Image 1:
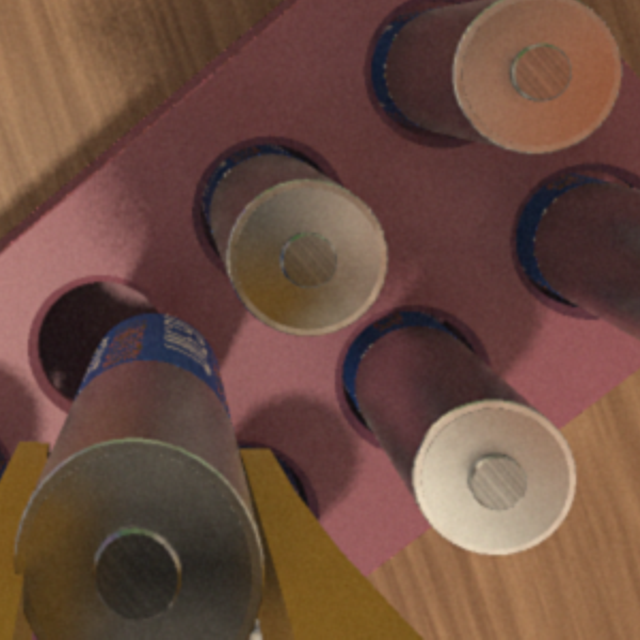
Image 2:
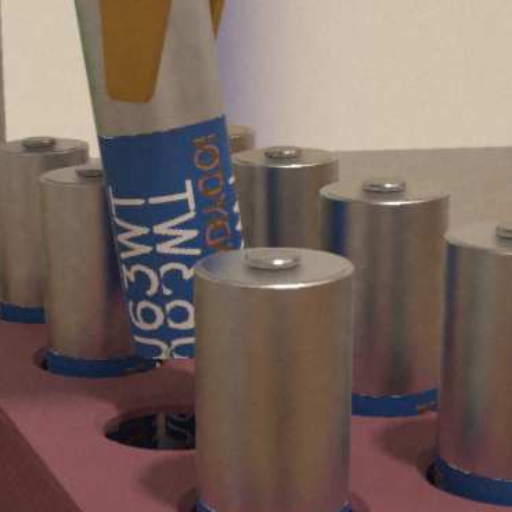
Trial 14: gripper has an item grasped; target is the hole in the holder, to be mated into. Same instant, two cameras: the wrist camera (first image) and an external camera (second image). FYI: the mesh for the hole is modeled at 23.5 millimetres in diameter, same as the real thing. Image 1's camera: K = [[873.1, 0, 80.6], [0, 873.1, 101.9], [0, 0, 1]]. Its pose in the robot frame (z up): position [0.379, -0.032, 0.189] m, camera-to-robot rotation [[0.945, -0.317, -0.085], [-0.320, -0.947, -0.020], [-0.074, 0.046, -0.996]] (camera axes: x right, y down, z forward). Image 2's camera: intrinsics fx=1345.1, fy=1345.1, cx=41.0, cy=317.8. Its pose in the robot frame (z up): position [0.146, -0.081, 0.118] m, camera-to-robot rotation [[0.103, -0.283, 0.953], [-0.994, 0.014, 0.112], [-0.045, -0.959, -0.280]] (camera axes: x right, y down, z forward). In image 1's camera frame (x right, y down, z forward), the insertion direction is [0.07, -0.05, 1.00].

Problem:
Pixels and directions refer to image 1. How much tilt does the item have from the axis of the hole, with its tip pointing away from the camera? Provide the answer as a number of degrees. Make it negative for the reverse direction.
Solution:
7.5
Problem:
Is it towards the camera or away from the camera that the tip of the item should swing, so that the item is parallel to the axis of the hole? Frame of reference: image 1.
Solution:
Towards
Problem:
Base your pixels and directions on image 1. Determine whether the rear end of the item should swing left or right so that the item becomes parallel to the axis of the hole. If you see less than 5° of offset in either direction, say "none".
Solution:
none
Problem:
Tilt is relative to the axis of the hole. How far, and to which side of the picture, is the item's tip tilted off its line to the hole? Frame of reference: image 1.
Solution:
2.2° to the right
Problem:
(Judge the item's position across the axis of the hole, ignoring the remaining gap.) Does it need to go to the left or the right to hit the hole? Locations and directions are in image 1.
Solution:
left
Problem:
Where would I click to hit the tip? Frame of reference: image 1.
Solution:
x=155, y=378
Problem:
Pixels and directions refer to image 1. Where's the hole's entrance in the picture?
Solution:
x=102, y=349
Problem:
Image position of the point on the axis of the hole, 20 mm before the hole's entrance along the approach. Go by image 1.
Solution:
x=96, y=392
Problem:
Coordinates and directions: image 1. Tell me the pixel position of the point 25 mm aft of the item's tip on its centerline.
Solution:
x=151, y=420
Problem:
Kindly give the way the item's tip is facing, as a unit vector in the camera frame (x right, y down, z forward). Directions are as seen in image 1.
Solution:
[0.11, 0.09, 0.99]
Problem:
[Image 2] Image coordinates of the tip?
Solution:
x=194, y=340
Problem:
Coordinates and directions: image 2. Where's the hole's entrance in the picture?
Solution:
x=173, y=420
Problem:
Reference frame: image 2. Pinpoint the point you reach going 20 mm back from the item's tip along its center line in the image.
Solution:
x=176, y=226
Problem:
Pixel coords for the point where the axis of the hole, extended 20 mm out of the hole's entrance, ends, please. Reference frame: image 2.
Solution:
x=171, y=304
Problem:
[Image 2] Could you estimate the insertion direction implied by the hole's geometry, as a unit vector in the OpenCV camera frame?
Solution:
[0.04, 0.96, 0.28]
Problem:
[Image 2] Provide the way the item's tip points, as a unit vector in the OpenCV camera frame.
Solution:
[0.18, 0.95, 0.25]
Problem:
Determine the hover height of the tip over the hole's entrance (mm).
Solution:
11.2
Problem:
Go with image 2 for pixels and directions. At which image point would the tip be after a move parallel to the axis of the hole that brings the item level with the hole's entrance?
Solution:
x=195, y=403
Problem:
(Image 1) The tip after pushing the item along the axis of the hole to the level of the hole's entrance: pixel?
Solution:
x=154, y=355
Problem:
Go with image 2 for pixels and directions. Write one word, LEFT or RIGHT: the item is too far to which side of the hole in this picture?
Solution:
RIGHT
